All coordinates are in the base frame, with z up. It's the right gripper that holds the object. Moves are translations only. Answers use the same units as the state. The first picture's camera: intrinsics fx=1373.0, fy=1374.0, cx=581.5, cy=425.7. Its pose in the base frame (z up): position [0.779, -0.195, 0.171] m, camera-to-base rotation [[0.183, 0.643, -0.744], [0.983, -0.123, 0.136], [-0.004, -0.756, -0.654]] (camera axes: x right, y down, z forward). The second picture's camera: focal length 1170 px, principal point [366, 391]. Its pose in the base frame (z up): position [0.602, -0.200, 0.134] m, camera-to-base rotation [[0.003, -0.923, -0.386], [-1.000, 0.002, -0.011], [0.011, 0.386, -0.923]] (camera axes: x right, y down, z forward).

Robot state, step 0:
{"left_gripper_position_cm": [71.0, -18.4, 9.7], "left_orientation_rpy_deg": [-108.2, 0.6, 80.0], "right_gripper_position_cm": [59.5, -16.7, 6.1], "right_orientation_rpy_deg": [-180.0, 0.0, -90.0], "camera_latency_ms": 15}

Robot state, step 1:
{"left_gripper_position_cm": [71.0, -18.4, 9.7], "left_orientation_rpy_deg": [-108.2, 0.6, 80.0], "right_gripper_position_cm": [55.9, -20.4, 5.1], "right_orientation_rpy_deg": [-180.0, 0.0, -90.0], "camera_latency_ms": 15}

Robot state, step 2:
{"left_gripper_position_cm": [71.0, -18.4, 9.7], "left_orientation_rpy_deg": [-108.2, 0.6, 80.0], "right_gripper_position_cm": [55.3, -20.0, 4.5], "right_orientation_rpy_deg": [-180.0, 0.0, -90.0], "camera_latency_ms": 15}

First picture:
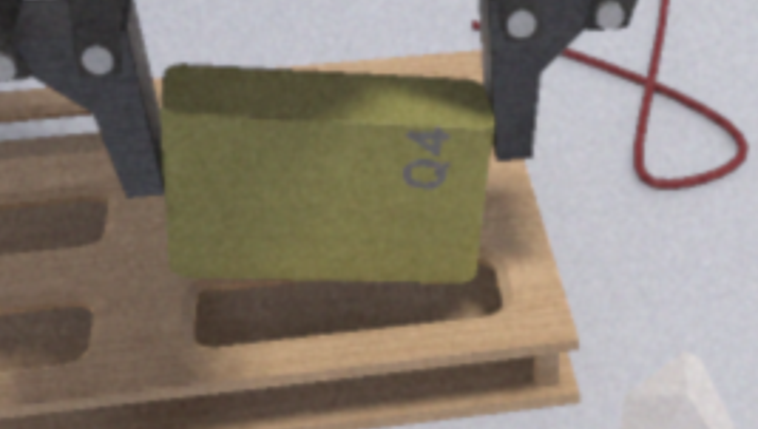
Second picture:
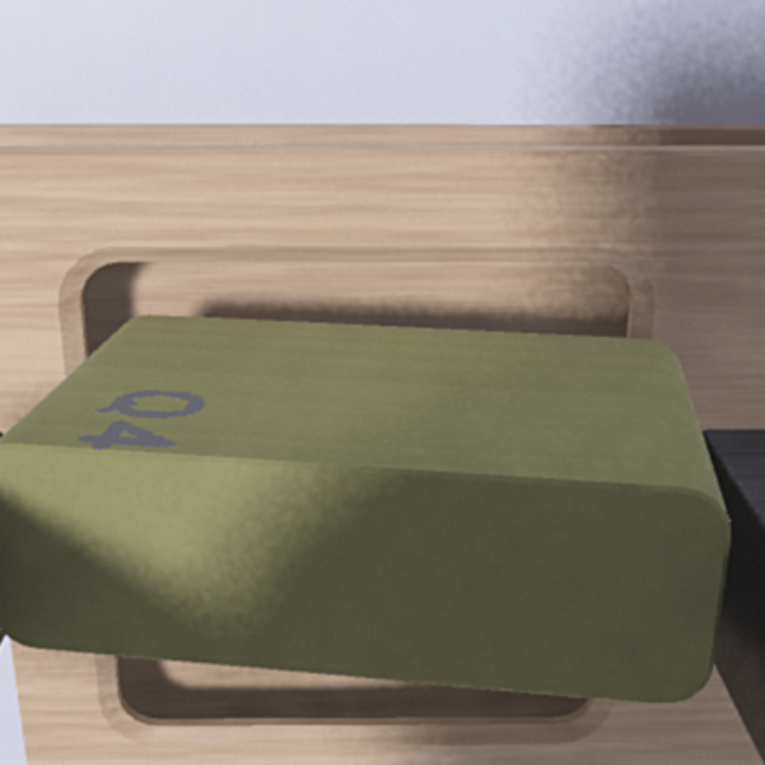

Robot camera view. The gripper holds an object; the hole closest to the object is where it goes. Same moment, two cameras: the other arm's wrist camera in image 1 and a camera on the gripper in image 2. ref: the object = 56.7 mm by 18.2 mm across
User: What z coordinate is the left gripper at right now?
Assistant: 9.7 cm
